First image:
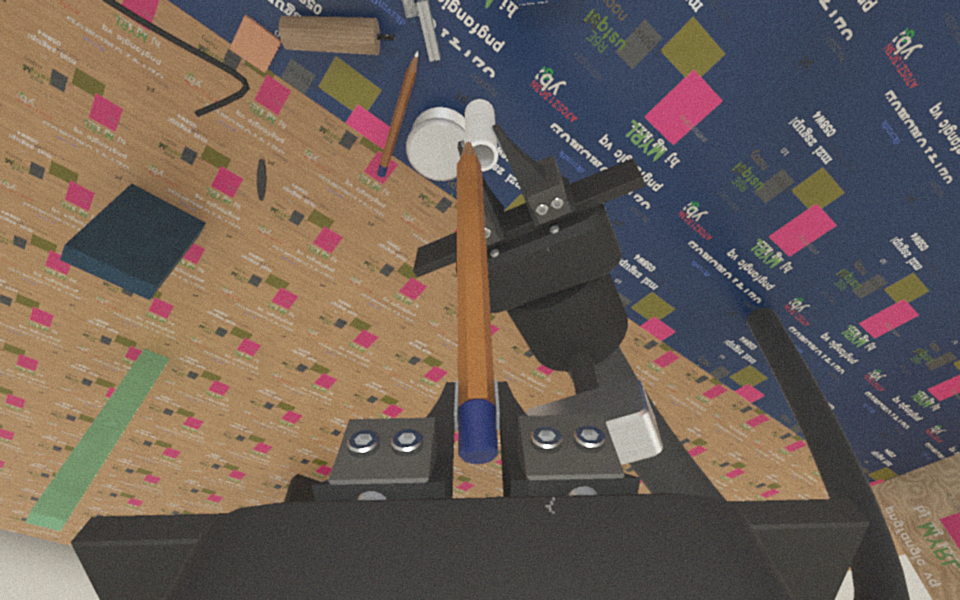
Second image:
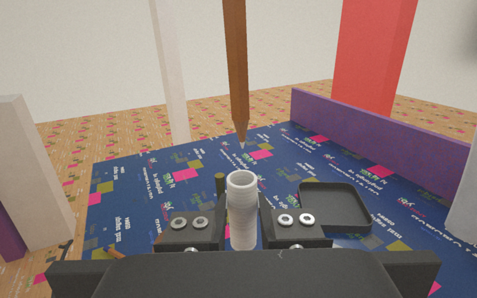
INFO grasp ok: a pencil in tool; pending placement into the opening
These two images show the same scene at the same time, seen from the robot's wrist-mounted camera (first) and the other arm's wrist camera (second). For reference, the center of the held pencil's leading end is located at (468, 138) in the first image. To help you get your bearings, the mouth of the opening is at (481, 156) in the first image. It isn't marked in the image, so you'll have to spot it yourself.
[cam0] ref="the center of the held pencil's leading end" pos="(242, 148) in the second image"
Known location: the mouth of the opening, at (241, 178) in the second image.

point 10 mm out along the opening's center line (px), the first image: (481, 167)
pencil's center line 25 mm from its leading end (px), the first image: (469, 172)
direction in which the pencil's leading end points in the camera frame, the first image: [-0.04, -0.76, 0.65]
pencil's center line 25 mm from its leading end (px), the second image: (240, 106)
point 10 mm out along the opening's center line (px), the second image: (241, 161)
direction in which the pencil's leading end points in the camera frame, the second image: [0.05, 0.82, 0.57]
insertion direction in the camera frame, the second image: [0.02, 0.87, 0.49]
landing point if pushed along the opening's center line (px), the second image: (242, 162)
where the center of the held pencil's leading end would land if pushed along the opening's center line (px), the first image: (468, 129)
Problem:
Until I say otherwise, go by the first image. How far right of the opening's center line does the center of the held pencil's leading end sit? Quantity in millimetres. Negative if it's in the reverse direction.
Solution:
-5.8
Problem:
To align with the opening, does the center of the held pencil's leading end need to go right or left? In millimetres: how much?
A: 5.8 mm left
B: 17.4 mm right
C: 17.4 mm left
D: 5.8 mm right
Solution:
D
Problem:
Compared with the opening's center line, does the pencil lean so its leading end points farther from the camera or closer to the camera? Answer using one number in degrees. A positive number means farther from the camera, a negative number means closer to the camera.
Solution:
-6
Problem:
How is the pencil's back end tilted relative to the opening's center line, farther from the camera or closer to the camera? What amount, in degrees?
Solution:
6° farther
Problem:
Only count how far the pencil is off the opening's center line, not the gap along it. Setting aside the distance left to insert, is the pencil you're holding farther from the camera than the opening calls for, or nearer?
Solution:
Nearer
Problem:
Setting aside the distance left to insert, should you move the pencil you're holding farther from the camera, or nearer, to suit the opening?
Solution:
Farther
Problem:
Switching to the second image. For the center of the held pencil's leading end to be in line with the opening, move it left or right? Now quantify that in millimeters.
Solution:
0.8 mm left
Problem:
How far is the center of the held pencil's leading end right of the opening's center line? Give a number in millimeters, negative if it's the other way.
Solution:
0.8
